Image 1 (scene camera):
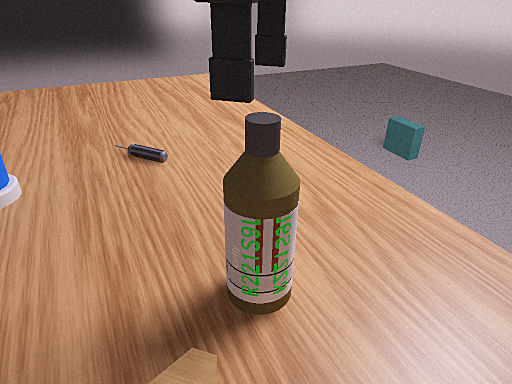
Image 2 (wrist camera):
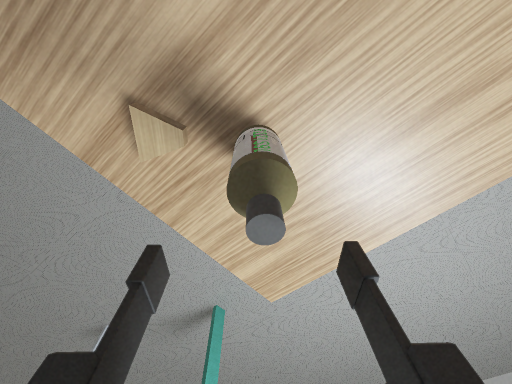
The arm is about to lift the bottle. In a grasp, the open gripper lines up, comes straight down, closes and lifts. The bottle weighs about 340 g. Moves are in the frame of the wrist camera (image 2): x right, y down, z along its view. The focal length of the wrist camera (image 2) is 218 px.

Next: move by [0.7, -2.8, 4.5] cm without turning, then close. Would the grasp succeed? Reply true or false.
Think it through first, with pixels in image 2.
Open fingertips: [200, 205] and [326, 203]
Their height above the table: 15.8 cm
Way in: clear.
The fingers overlap it by 2.2 cm from their tips.
Width at the pads: 2.7 cm
Once gripped, the pads press on it head-on.
Weight: about 340 g
Center of mass: [260, 169], 0.7 cm horizontally from the middle of where it's gripped
The pads can hold that.
Answer: true

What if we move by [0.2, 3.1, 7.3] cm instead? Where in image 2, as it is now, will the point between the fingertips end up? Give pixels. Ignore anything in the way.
[256, 268]

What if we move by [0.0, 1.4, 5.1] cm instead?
[254, 256]
